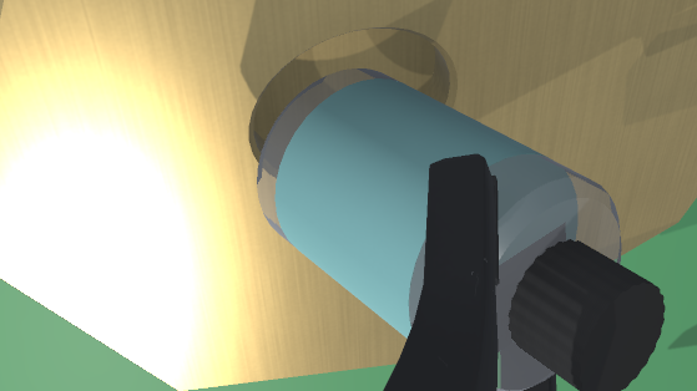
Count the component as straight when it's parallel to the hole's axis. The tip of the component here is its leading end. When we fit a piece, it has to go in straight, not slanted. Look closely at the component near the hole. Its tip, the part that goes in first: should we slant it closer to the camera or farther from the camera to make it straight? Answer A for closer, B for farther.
A

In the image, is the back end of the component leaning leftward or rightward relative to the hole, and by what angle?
Rightward, 22°

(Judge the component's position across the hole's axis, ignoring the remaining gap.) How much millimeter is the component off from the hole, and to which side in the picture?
6.1 mm to the left

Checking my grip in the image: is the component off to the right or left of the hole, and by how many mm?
Left, 6.1 mm

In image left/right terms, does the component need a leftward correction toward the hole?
No
